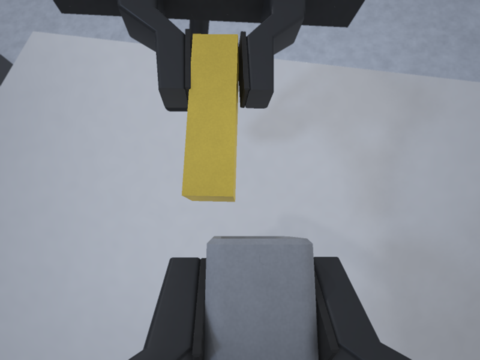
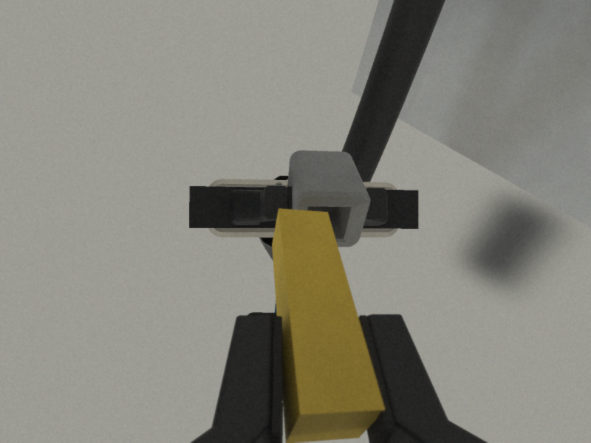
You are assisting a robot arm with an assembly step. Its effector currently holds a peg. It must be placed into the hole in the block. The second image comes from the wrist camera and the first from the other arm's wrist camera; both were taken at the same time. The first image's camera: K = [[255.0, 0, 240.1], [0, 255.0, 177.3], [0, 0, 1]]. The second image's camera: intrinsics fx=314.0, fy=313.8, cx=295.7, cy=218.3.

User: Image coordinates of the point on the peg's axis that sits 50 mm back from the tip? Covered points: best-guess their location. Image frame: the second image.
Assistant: [323, 375]

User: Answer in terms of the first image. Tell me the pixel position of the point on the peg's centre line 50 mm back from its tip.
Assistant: [216, 72]

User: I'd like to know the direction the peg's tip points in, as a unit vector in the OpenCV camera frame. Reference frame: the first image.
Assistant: [-0.02, 0.98, -0.20]

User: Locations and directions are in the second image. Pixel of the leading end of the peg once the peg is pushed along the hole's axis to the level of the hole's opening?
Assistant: [295, 206]

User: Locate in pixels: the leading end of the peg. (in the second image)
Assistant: [298, 228]

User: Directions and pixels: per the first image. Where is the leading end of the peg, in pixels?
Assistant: [210, 198]

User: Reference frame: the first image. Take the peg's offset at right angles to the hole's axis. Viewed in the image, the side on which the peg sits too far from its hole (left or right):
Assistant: Left

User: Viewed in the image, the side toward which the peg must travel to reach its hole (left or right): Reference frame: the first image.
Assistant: Right

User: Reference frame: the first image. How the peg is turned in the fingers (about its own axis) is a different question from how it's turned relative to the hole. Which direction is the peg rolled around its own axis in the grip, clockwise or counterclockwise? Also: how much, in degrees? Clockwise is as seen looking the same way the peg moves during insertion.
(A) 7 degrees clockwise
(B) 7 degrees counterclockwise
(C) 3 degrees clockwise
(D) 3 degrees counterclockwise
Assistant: A

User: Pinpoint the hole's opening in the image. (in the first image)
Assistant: [252, 237]

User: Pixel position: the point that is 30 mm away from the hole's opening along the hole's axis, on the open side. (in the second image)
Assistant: [341, 284]

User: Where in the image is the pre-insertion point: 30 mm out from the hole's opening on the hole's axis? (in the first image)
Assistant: [251, 146]

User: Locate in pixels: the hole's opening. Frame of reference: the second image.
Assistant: [327, 225]

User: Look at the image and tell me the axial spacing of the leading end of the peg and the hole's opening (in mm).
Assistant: 13 mm

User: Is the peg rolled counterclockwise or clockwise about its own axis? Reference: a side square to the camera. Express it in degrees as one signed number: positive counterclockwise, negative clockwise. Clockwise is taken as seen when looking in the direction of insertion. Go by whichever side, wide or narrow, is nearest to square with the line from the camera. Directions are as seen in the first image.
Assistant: -8

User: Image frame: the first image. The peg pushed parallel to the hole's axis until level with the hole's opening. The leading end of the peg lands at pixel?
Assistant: [209, 236]

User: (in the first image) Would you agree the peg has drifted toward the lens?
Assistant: No

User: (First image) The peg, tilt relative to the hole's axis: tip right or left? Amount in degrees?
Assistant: left, 1 degree

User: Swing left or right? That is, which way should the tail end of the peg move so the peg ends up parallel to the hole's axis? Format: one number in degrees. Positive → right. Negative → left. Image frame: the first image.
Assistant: -1
